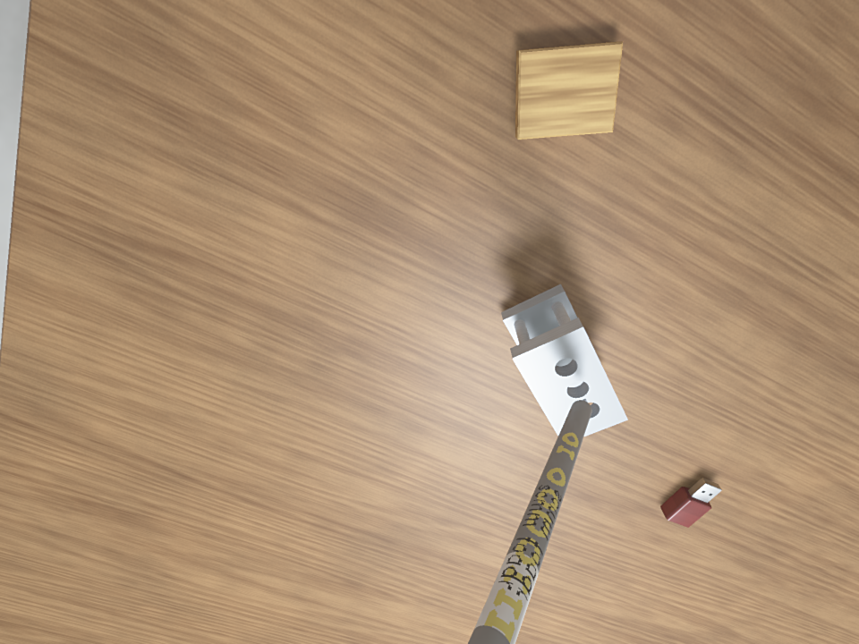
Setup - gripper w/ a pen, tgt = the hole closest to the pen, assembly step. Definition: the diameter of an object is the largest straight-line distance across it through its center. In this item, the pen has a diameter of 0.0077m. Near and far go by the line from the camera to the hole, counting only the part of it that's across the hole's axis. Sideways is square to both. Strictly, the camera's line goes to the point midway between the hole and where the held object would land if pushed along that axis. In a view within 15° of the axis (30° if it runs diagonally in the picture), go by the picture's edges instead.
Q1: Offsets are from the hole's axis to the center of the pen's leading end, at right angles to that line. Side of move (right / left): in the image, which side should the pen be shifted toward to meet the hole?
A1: Left
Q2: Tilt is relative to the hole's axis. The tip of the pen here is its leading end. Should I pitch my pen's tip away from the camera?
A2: No.
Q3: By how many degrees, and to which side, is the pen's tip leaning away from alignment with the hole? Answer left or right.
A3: 16 degrees, right
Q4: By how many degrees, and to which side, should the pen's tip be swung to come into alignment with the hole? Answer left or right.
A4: 16 degrees, left
